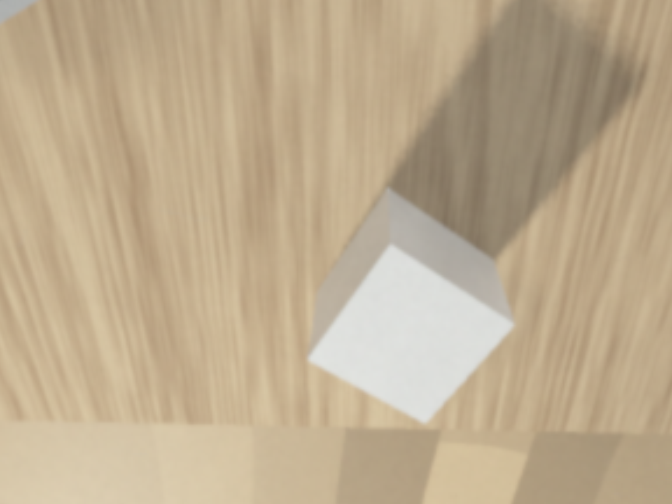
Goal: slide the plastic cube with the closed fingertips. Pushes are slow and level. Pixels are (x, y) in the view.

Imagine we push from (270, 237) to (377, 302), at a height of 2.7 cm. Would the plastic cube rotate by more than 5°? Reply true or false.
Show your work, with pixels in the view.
In the view, it goes mostly right.
The center of mass is at (406, 306). Projected to the push's height, it's at (407, 317).
The push's line passes through the center of mass.
Pushing right, through the center of mass, slides it with almost no turn.
Answer: false
